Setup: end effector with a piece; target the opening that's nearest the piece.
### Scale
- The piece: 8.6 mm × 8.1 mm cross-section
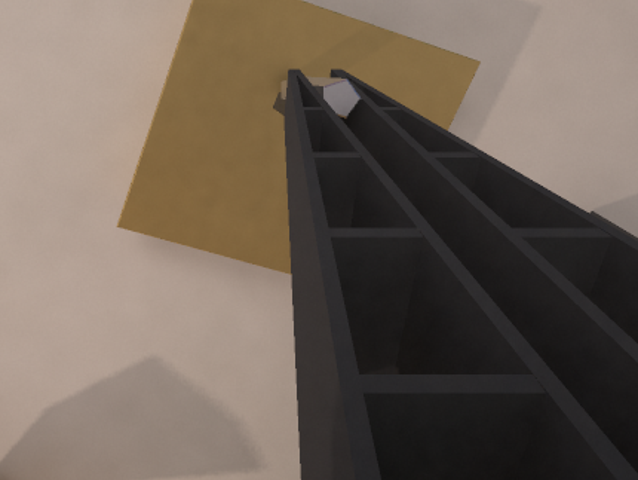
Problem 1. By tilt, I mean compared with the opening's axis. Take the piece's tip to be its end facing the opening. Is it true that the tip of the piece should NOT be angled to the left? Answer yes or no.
no

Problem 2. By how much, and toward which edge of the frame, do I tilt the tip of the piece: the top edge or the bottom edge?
12.6° toward the top edge

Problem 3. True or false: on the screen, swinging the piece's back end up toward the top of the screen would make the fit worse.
True

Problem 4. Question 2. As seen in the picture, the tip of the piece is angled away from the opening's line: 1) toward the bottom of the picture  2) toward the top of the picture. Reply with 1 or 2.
1

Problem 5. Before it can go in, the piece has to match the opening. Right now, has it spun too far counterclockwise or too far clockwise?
counterclockwise

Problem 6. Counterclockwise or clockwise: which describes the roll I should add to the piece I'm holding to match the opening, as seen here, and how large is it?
Clockwise, 18.4°.

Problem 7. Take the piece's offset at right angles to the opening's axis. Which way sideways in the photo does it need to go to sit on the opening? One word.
left

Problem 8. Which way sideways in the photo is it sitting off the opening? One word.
right

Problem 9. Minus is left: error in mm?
1.2 mm

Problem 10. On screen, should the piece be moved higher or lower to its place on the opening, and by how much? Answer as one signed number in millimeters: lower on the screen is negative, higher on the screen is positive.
-5.1 mm
